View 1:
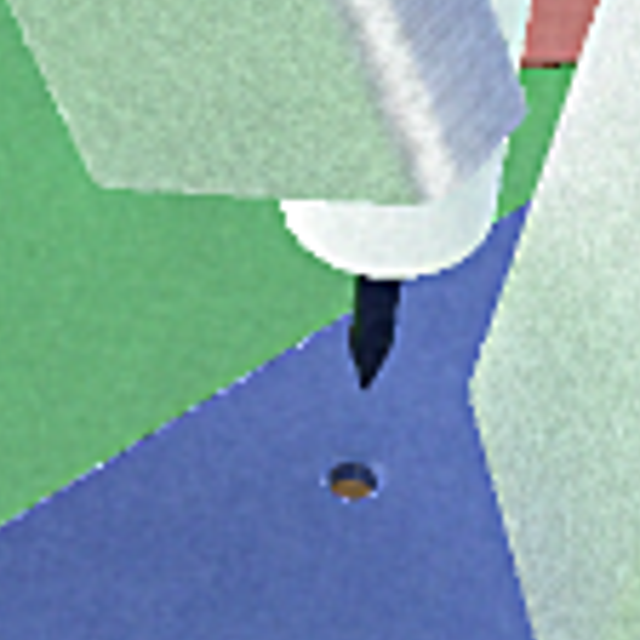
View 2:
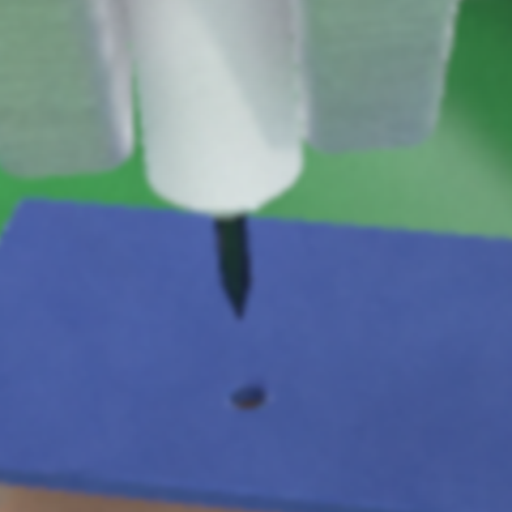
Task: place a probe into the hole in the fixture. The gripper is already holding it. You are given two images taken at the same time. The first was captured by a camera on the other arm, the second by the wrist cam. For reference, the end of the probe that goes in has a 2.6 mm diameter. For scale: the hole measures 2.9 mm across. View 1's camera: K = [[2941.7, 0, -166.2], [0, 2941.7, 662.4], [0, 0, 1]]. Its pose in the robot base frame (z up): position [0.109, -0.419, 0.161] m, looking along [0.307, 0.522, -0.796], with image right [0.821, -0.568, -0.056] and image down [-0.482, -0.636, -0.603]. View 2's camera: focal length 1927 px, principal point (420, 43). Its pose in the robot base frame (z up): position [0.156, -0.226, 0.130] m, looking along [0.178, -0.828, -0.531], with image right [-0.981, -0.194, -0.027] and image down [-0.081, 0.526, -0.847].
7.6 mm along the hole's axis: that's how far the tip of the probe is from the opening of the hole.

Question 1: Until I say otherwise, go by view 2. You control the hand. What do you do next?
It's lined up and straight, so guide it straight in.
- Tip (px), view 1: (364, 388)
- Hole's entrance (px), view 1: (353, 474)
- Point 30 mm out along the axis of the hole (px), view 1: (401, 100)
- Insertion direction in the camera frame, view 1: [0.06, 0.60, 0.80]
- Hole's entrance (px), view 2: (248, 392)
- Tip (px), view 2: (240, 319)
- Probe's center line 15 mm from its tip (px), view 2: (224, 163)
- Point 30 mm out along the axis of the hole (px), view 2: (217, 79)
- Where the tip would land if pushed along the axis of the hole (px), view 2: (247, 392)
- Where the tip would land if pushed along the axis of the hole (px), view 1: (353, 473)
